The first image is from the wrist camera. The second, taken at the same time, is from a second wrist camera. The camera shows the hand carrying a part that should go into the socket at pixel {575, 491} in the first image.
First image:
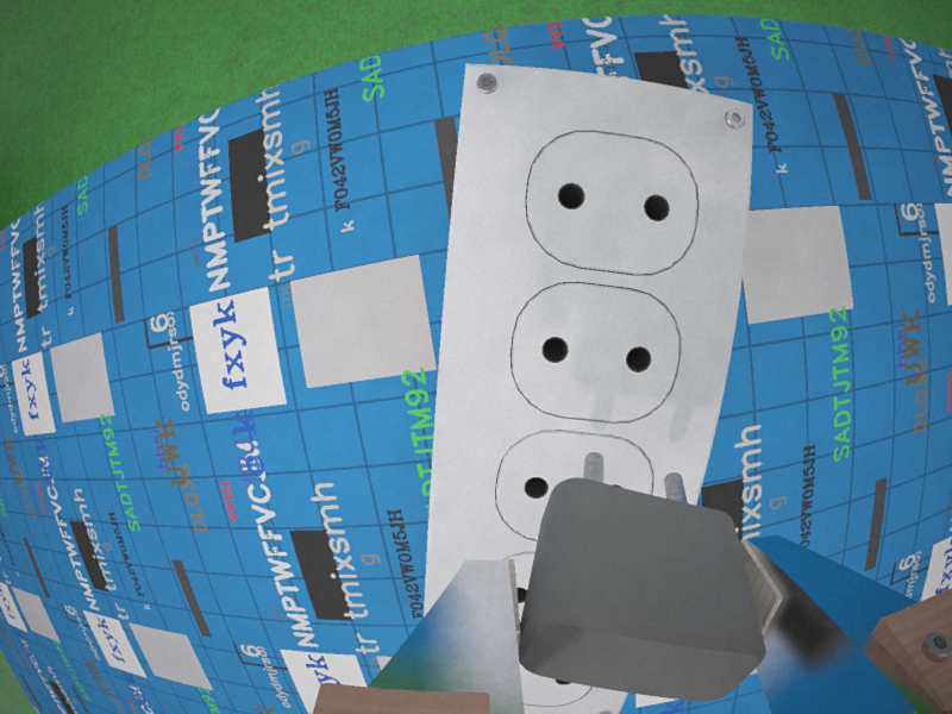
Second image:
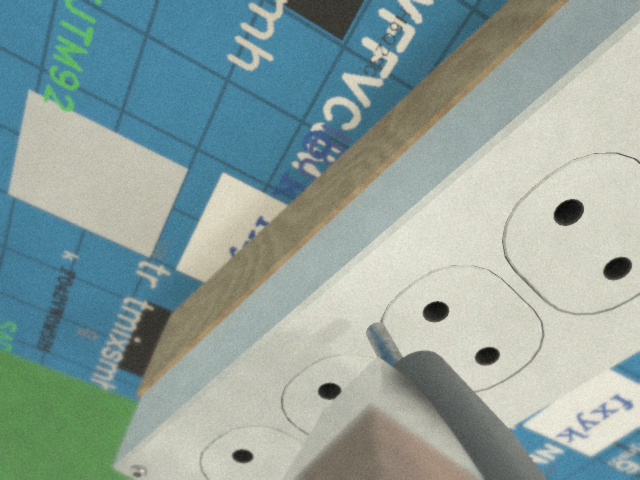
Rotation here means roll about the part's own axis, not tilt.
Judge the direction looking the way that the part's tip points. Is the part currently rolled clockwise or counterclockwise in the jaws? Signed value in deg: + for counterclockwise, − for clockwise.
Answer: -11
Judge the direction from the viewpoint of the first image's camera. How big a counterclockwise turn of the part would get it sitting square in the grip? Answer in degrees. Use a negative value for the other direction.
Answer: 11
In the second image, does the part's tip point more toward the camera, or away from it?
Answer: away
